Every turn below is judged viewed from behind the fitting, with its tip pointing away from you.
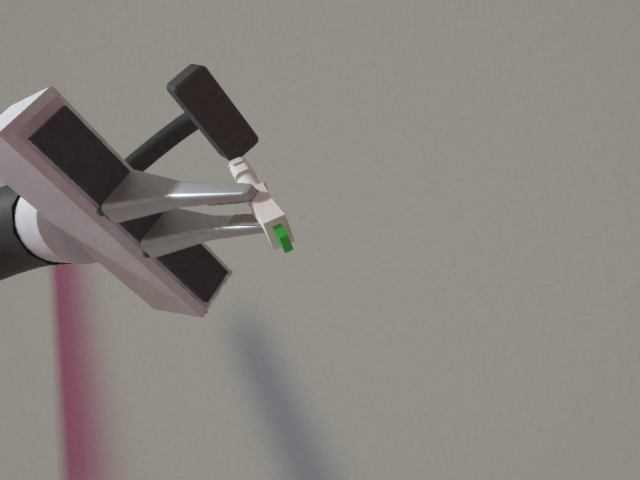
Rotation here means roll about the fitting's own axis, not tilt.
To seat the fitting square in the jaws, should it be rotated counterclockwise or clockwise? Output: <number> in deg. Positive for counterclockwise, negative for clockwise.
-16
